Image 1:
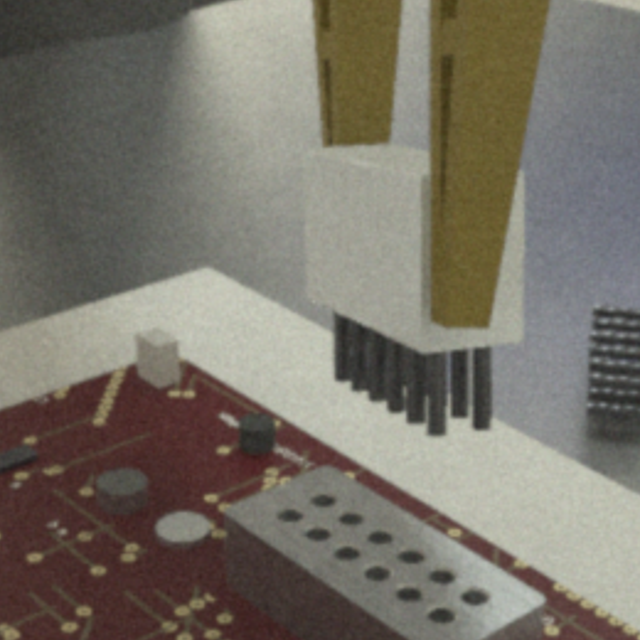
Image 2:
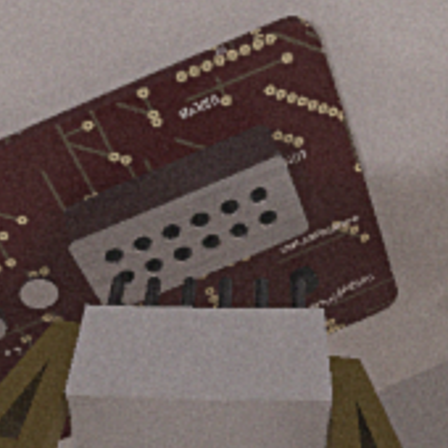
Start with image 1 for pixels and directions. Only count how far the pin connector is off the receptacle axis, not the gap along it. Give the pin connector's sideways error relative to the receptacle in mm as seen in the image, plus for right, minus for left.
+2 mm
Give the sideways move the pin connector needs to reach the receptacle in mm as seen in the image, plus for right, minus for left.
-2 mm
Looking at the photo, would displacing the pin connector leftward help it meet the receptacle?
Yes
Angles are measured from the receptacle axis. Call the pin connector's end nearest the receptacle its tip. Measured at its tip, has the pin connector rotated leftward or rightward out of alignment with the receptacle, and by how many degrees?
Rightward, 3°
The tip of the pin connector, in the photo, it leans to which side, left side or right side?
right
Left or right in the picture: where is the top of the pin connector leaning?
Left
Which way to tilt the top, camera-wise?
Toward the camera.
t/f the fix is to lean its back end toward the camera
true
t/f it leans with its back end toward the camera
false
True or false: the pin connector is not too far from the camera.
False
